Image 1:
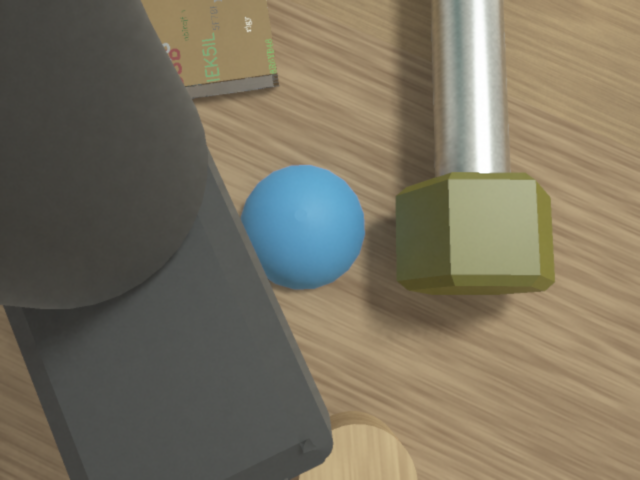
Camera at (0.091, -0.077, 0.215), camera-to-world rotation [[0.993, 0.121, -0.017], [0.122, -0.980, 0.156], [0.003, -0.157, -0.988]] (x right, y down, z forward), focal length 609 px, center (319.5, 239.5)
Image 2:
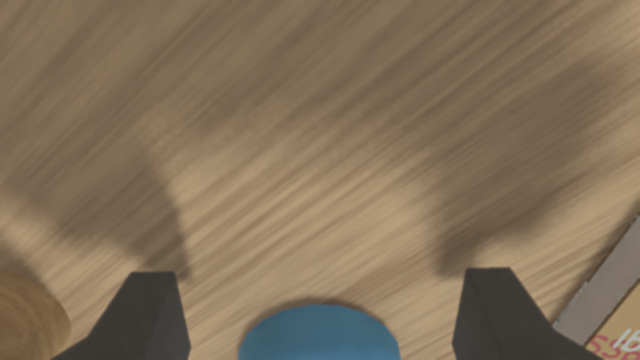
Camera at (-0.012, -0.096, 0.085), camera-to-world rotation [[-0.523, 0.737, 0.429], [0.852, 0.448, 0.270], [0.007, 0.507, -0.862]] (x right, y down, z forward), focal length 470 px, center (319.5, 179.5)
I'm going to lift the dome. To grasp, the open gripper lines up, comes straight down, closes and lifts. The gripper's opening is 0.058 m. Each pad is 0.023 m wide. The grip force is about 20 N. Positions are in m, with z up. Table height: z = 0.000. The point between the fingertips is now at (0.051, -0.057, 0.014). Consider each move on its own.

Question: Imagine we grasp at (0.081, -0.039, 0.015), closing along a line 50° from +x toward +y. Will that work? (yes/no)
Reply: no

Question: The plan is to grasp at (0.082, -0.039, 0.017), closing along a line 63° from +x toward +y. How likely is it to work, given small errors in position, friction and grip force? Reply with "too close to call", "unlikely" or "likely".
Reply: unlikely

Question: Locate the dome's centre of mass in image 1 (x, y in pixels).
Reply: (302, 223)
